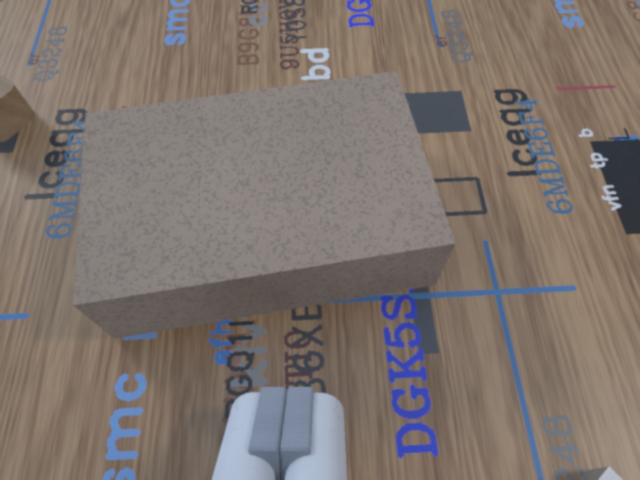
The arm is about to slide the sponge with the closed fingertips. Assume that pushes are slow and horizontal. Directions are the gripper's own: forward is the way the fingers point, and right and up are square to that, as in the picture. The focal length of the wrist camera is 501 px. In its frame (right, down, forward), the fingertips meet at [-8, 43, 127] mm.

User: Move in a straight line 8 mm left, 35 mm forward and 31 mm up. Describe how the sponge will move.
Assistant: It slides along with almost no turn.

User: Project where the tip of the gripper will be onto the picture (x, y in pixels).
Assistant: [267, 248]

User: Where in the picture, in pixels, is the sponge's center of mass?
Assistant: [261, 199]

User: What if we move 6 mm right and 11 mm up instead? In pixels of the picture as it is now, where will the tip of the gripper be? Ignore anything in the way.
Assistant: [313, 376]
